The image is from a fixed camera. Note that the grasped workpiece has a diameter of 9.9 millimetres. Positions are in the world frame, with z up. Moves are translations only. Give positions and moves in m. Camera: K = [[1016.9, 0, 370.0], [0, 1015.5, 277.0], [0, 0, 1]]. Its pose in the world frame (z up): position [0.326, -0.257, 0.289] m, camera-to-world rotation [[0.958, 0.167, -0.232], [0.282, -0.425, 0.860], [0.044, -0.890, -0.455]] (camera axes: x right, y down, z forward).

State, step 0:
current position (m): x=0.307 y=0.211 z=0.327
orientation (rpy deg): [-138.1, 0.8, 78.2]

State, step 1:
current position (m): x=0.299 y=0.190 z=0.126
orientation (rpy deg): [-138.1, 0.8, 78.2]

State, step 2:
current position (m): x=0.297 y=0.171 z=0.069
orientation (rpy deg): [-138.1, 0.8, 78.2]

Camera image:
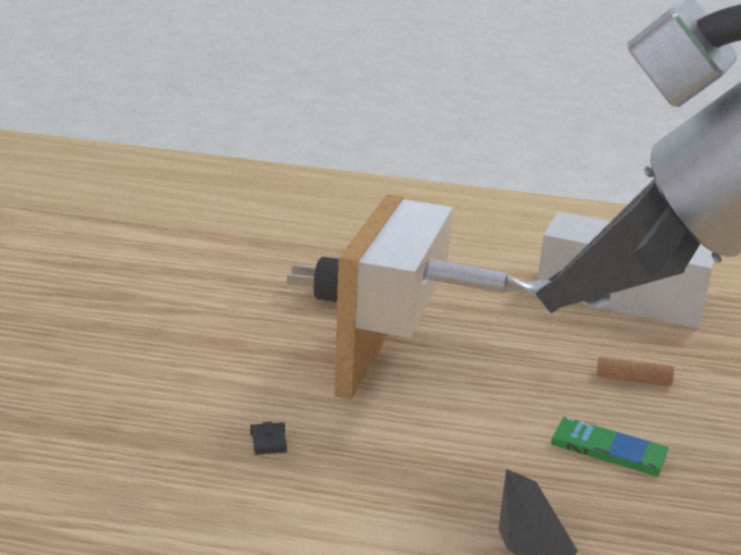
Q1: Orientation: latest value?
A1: [-138.1, 0.8, 78.2]

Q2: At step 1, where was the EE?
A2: x=0.299 y=0.190 z=0.126

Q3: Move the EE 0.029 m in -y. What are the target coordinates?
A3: x=0.297 y=0.142 z=0.069
